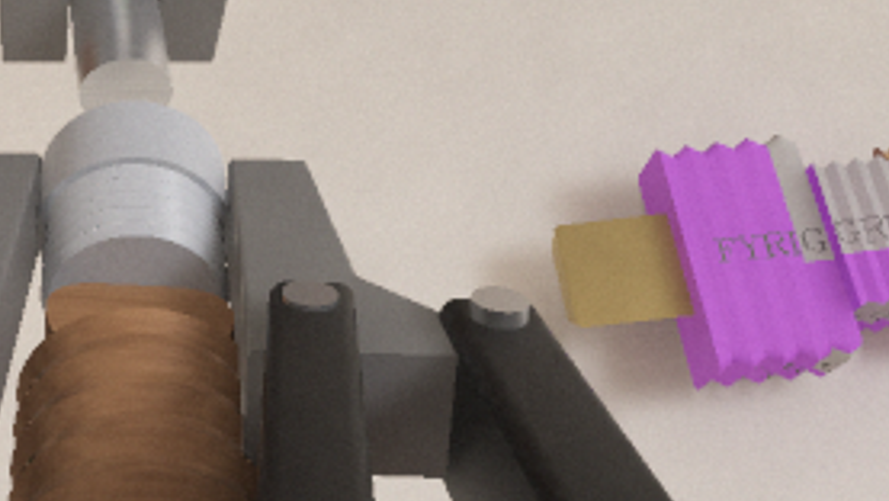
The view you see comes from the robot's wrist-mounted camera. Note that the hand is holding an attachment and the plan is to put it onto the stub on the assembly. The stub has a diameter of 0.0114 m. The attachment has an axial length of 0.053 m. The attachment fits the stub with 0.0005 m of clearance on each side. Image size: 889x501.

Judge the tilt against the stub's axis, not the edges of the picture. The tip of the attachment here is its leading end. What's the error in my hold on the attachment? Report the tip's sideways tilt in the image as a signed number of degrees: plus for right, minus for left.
4°
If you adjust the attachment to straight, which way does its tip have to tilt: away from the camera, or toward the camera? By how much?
Toward the camera, 12 degrees
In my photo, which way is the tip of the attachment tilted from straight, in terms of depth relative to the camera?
Away from the camera
